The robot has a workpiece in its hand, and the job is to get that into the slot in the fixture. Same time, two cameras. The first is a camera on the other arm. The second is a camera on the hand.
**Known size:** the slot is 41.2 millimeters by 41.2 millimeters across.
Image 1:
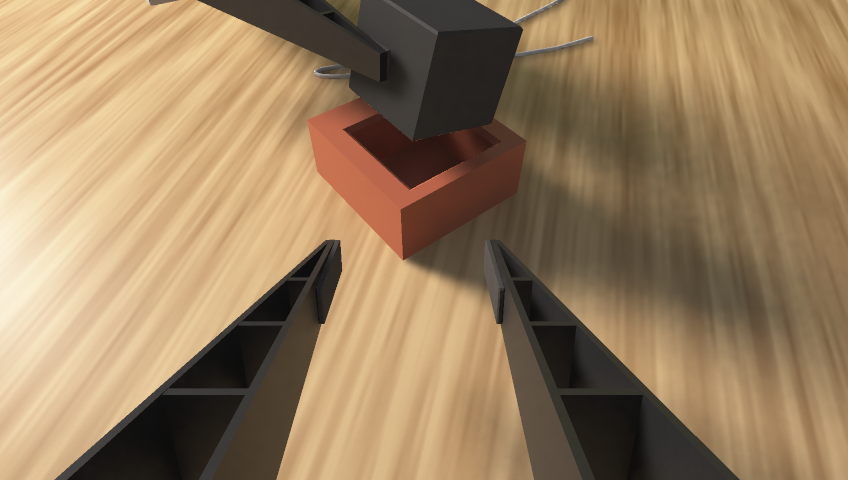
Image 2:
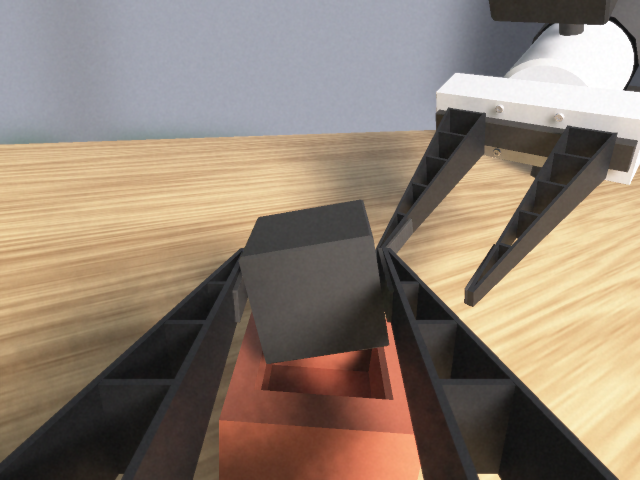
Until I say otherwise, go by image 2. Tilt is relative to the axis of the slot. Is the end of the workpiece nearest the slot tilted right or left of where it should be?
right
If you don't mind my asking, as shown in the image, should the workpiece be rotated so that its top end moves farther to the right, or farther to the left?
Its top end should move 15° farther to the right.
